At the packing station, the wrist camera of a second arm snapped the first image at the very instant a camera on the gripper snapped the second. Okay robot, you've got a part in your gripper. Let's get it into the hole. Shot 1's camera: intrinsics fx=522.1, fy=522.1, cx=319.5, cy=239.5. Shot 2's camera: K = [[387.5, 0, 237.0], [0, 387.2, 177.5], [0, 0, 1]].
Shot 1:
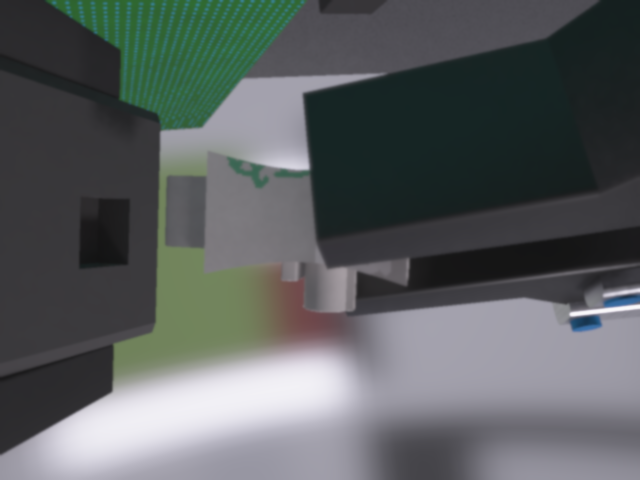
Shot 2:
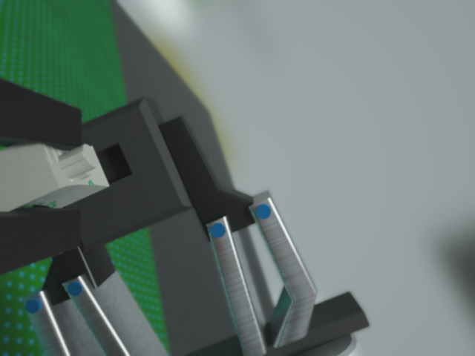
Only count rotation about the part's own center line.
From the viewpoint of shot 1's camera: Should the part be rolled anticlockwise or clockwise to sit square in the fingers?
Clockwise

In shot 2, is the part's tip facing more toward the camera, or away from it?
Away
